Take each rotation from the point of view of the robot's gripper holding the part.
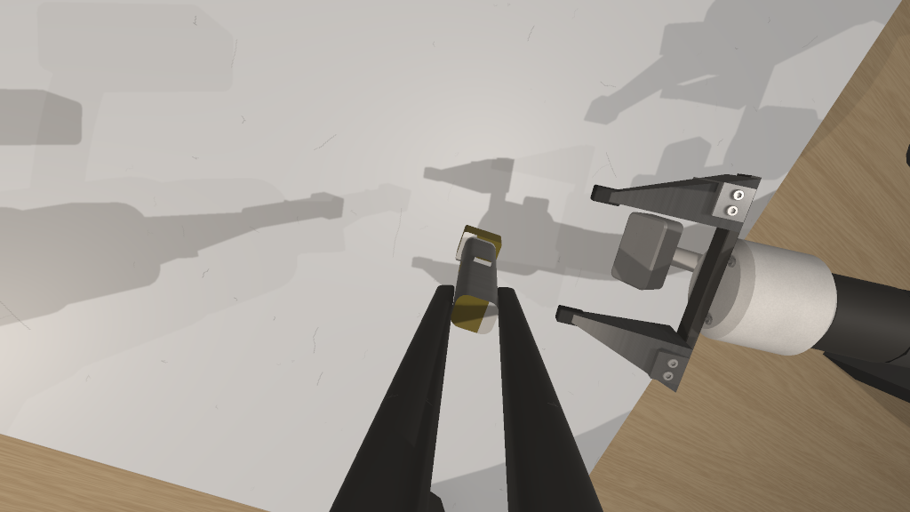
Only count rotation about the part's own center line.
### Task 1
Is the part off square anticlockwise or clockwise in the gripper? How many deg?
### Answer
clockwise, 17 degrees
